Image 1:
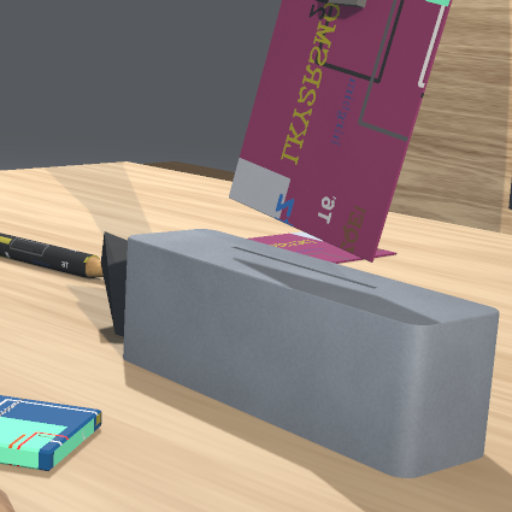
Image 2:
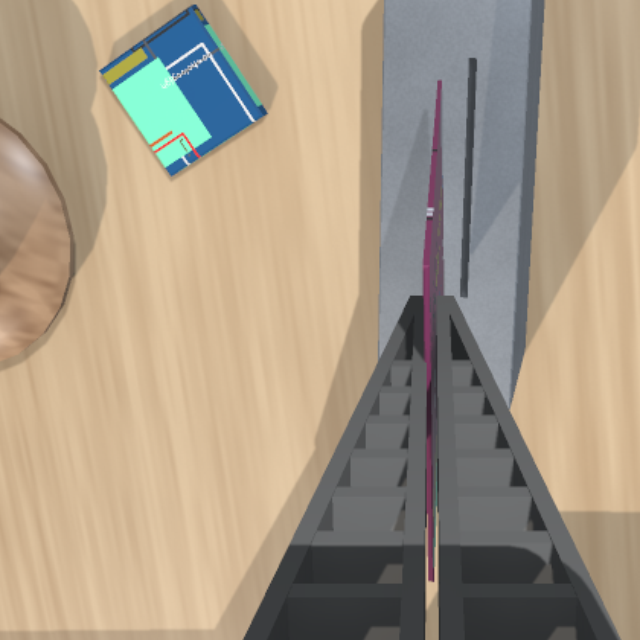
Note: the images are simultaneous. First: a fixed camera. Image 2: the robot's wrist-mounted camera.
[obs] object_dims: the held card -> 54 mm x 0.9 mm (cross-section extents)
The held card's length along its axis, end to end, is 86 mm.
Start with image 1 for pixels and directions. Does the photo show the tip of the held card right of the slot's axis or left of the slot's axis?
Left
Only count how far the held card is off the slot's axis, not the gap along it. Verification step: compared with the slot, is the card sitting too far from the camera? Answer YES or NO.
NO
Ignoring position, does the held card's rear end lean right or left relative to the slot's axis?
Right
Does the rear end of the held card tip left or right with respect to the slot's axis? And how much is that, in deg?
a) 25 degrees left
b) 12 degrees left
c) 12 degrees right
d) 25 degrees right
c
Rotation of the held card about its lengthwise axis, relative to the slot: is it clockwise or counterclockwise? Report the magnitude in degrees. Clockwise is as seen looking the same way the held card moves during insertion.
2 degrees counterclockwise
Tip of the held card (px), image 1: (296, 228)
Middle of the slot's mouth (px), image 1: (300, 266)
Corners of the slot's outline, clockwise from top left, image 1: (231, 247), (236, 247), (376, 287), (371, 288)
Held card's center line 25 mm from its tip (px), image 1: (323, 134)
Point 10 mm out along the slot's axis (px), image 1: (302, 229)
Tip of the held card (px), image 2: (441, 201)
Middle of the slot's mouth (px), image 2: (468, 181)
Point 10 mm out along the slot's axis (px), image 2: (461, 192)
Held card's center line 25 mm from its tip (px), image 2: (438, 251)
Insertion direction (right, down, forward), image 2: [0.18, -0.27, 0.95]
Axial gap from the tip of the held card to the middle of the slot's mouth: 10.8 mm
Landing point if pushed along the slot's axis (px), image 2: (449, 188)
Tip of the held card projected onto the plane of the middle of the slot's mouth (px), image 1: (293, 269)
